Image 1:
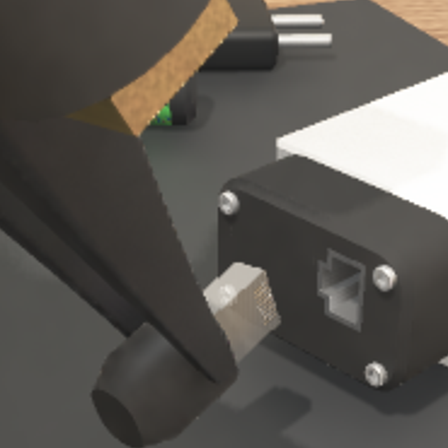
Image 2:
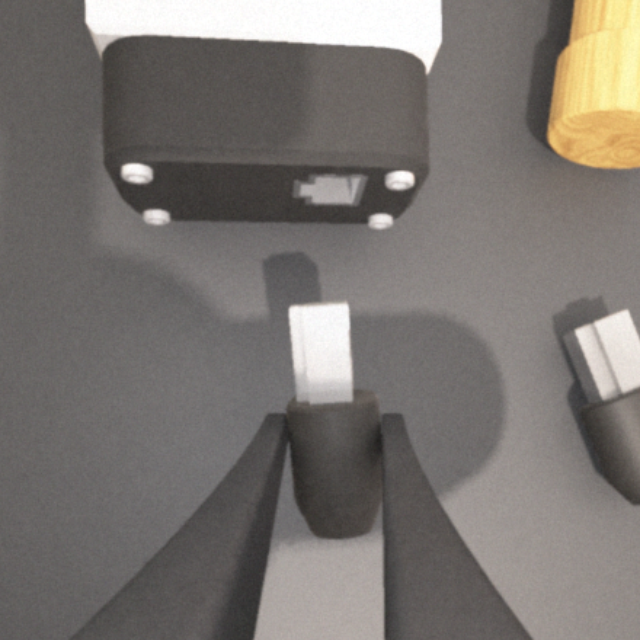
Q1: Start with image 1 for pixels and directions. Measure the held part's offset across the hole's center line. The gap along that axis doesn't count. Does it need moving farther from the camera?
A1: Yes.
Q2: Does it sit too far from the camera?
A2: No.
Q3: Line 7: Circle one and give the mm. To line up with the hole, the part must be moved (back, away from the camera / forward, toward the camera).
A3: Back, away from the camera, 2.6 mm
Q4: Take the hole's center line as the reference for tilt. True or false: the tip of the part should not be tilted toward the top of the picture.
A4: True
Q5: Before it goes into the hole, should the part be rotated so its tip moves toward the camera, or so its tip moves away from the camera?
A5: It should be rotated so its tip moves away from the camera.
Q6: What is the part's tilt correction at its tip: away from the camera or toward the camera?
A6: The tip needs 6° away from the camera.
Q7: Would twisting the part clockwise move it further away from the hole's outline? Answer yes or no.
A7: No
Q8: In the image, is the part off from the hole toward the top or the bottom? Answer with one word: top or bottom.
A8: top
